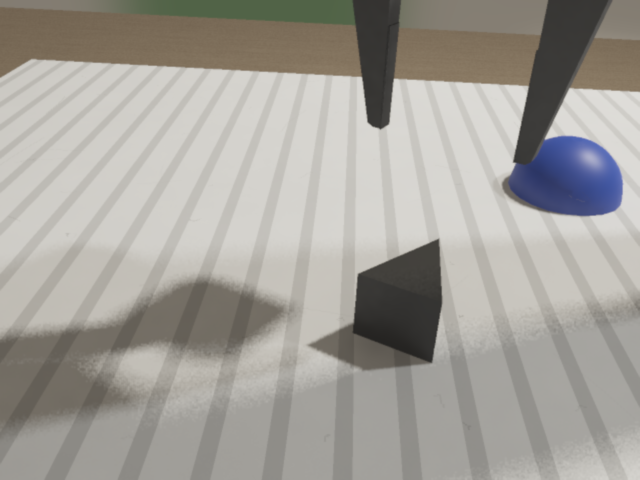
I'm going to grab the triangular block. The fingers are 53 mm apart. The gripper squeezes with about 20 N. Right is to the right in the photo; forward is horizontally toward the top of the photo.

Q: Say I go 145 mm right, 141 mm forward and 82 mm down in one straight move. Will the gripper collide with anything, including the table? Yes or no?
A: Yes
